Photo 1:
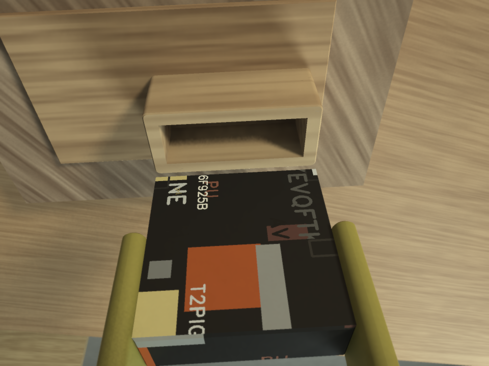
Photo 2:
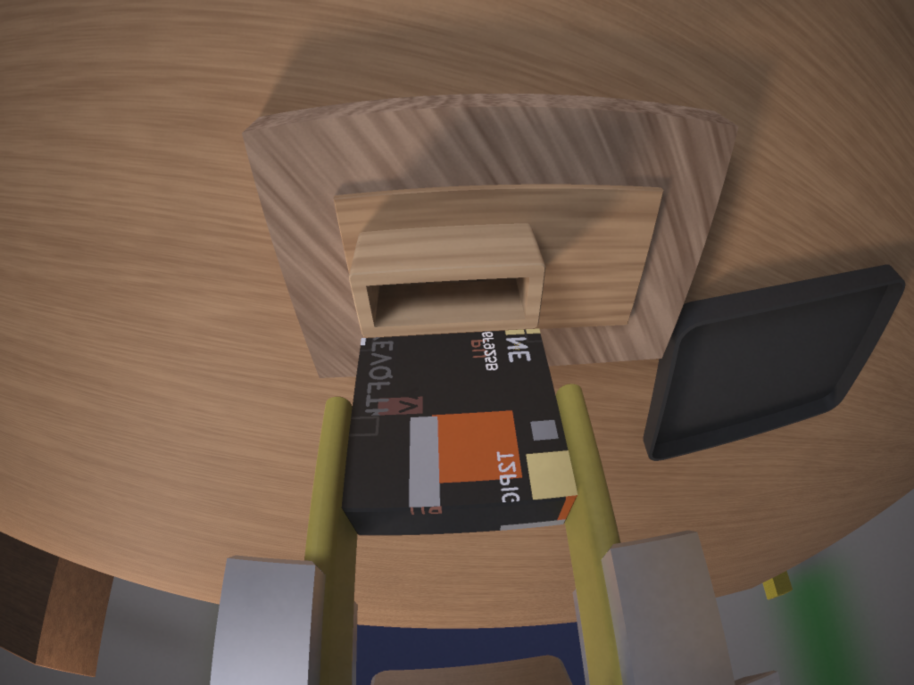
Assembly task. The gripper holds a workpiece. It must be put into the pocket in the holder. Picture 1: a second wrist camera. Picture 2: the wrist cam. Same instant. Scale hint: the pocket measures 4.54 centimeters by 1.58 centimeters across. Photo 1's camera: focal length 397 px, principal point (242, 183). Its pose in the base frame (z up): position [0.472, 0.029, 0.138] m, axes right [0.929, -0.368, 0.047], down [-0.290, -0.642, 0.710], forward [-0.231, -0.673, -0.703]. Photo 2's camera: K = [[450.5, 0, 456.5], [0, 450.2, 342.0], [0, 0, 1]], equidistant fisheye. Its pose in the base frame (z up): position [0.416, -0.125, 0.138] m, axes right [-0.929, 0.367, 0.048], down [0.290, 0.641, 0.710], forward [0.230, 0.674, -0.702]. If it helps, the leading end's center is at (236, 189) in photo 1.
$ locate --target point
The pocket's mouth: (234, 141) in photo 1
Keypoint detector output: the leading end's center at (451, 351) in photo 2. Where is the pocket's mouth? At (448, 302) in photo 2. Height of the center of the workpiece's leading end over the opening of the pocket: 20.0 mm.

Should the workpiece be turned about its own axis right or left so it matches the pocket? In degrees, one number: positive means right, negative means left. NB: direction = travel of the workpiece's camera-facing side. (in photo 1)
0

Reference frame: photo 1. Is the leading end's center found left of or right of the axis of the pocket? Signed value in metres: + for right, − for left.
0.0000

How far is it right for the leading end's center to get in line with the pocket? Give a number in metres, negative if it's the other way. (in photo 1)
0.0000

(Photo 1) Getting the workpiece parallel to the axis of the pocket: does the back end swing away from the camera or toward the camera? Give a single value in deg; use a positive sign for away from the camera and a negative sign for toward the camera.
0

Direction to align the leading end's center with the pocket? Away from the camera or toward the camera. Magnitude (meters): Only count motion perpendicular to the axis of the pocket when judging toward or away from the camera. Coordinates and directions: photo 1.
0.0009 m toward

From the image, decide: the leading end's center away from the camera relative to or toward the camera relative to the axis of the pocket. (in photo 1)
Away
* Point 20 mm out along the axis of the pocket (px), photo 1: (236, 186)
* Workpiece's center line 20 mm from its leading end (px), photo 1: (240, 247)
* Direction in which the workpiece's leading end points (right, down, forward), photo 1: [-0.05, -0.71, 0.70]
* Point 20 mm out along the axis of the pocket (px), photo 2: (451, 353)
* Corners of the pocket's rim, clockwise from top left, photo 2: (365, 285), (529, 277), (525, 319), (374, 327)
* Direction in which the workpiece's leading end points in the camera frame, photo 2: [-0.05, -0.71, 0.70]
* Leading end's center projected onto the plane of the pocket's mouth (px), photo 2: (448, 300)
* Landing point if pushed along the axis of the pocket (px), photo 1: (234, 144)
